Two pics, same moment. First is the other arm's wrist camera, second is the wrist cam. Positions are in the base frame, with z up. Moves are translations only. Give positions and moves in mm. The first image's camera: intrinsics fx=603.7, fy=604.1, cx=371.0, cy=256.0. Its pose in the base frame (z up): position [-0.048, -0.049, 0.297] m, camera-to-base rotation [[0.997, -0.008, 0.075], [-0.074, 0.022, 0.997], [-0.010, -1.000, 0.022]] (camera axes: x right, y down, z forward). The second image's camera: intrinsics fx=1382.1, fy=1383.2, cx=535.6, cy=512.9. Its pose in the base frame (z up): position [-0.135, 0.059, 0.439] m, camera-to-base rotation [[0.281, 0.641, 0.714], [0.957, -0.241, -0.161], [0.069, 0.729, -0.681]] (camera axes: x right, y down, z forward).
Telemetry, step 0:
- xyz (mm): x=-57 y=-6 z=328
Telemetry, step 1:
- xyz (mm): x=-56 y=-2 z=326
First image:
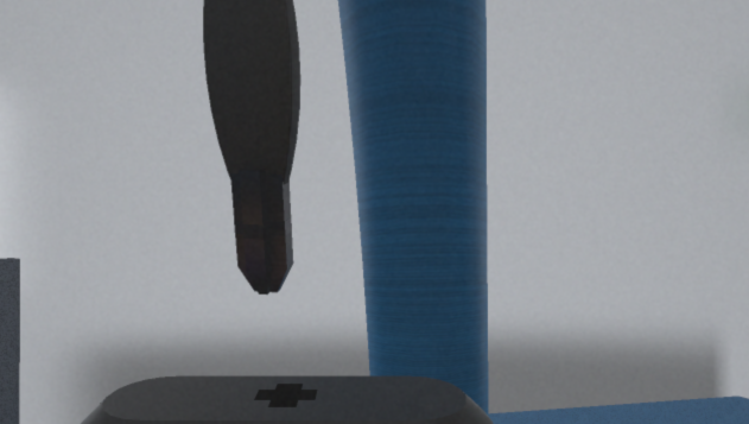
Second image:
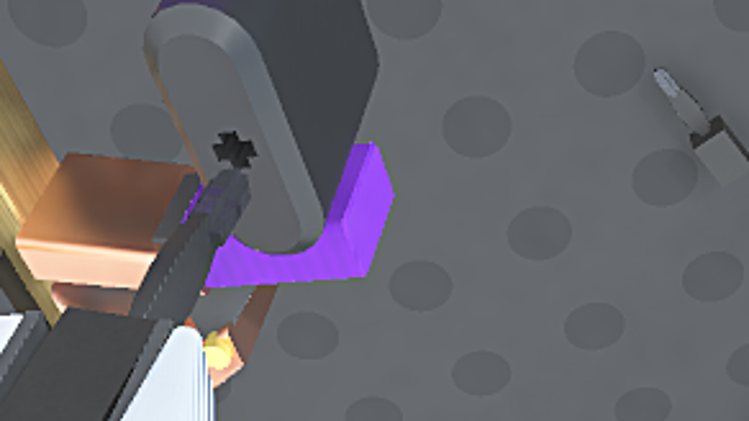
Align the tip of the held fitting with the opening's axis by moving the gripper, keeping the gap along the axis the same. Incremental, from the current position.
x=2 y=-4 z=-1

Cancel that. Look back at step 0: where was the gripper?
x=-57 y=-6 z=328

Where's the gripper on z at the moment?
326 mm
